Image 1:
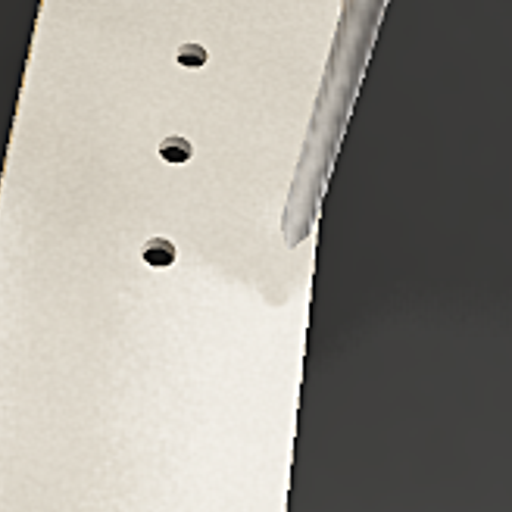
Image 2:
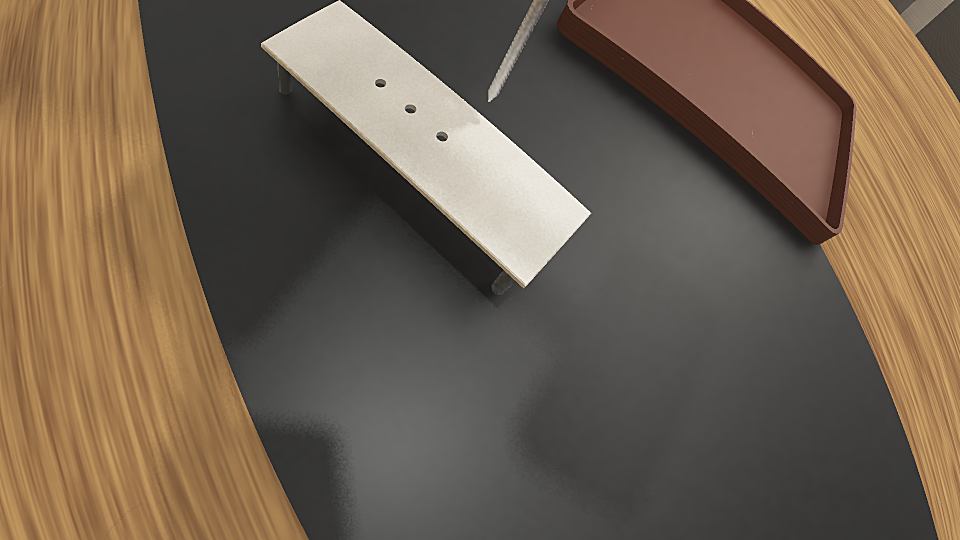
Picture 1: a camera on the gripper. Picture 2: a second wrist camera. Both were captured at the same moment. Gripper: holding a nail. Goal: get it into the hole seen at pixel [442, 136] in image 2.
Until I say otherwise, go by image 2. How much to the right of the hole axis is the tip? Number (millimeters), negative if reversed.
+9.2
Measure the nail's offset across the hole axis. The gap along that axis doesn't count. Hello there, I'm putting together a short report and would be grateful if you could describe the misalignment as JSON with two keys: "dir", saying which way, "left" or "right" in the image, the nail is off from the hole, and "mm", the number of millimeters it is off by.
{"dir": "right", "mm": 9.2}
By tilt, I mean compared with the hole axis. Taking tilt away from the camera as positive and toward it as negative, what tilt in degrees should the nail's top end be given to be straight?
+2°
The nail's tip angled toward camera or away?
away
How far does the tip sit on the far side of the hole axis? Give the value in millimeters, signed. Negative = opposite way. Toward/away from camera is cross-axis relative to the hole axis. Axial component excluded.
+9.3
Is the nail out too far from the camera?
Yes
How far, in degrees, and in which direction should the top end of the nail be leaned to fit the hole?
2° to the left
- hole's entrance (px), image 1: (159, 252)
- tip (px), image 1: (289, 248)
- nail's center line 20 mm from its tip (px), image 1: (322, 142)
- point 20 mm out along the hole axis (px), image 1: (180, 147)
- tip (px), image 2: (489, 101)
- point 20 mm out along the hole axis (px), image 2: (456, 95)
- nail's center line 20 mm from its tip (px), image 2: (510, 59)
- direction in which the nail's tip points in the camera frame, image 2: [-0.27, 0.30, 0.91]
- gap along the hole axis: 12.3 mm
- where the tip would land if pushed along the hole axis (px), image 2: (478, 125)
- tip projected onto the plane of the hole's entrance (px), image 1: (269, 306)
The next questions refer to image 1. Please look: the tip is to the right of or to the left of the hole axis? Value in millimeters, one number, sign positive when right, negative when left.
+12.8
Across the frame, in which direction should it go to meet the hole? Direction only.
left
